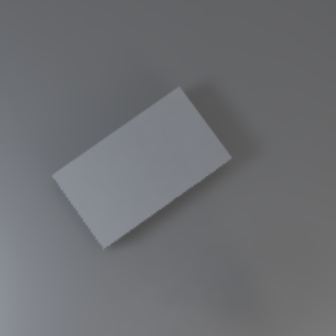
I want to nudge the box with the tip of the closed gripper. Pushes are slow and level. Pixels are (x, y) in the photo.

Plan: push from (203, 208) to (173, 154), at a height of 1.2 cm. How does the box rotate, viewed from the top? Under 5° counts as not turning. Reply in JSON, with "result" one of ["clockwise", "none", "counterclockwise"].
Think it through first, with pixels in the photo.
In the photo, it goes mostly up.
The center of mass is at (141, 168).
The push's line passes right of the center of mass.
Pushing up, right of the center of mass, turns it counterclockwise.
Answer: {"result": "counterclockwise"}
